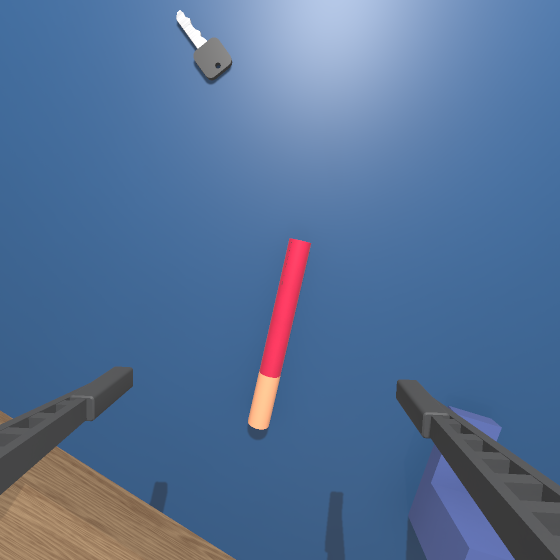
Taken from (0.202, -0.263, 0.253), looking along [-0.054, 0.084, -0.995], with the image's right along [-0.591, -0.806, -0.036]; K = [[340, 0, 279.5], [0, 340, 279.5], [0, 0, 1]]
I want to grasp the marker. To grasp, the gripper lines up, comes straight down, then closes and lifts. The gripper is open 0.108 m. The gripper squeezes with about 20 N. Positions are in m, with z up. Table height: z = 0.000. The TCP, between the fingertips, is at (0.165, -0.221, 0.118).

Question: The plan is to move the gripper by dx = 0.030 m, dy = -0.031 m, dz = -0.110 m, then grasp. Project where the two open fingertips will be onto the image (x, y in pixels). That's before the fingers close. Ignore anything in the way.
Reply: (212, 262) and (361, 267)

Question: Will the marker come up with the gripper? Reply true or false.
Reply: true

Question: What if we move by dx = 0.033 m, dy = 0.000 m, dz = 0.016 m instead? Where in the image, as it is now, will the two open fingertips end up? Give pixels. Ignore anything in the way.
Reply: (57, 321) and (355, 333)

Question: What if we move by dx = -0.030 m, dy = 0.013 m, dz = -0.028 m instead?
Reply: (176, 418) and (391, 429)

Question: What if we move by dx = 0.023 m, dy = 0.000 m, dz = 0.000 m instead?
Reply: (99, 333) and (363, 344)

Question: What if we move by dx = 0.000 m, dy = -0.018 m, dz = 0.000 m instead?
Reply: (166, 353) and (432, 364)

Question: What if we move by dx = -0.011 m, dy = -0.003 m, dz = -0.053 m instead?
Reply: (191, 354) and (382, 362)

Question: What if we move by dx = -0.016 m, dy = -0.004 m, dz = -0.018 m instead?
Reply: (178, 385) and (410, 396)

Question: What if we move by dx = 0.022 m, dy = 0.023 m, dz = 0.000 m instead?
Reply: (58, 365) and (318, 377)

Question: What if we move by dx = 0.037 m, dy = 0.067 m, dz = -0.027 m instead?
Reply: (10, 374) and (222, 384)
